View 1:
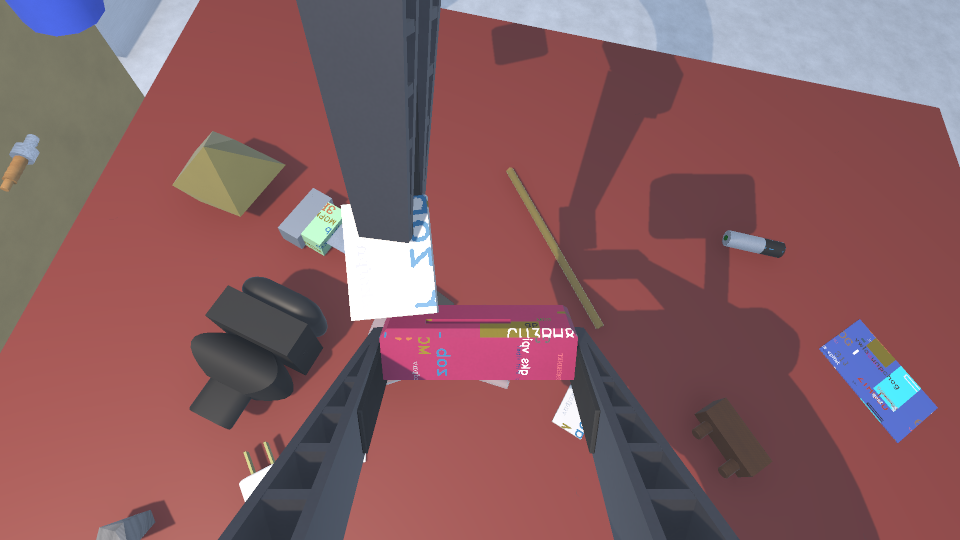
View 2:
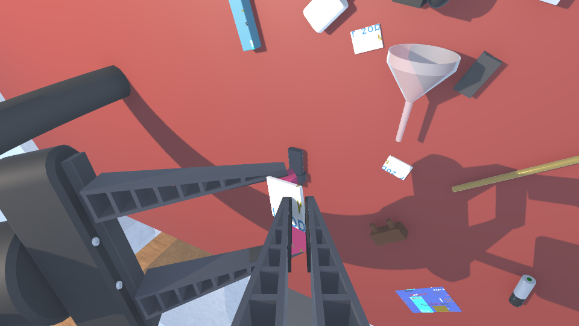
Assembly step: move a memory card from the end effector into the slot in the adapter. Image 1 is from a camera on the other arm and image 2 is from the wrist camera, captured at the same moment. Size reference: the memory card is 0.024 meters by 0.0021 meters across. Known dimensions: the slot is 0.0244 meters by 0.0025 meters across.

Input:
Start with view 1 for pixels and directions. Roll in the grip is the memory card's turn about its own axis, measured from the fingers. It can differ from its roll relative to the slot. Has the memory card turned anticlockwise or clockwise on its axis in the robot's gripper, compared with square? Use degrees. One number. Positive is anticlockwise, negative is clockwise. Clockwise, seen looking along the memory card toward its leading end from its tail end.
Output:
8
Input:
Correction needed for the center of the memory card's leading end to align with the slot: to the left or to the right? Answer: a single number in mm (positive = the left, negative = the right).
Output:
-20.3
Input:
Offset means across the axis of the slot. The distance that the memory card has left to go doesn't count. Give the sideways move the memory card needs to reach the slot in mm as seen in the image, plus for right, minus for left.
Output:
+20.3 mm
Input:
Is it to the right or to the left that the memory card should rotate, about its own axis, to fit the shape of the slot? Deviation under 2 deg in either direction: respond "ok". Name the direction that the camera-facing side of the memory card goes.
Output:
Right
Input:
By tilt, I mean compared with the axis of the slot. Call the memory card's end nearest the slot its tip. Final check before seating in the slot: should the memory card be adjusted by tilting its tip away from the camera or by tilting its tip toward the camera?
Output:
It should be adjusted by tilting its tip 26° away from the camera.
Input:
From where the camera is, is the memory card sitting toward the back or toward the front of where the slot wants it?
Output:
front
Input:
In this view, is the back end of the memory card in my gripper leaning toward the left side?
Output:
Yes
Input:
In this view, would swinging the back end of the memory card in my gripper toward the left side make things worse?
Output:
Yes
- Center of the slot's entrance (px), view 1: x=468, y=321
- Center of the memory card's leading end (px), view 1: x=394, y=316
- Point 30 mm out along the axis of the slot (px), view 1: x=467, y=220
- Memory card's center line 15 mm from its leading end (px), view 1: x=389, y=261
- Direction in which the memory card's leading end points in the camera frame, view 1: [0.10, 0.99, -0.03]
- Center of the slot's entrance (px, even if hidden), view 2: x=285, y=217
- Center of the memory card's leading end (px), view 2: x=270, y=195
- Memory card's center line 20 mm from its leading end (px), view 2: x=290, y=204
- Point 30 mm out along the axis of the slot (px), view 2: x=295, y=246
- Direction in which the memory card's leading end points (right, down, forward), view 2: [-0.56, -0.13, 0.82]
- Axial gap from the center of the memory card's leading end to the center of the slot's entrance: 4.7 mm
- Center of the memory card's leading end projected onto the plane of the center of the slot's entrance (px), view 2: x=269, y=192
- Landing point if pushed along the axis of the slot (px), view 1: x=396, y=331
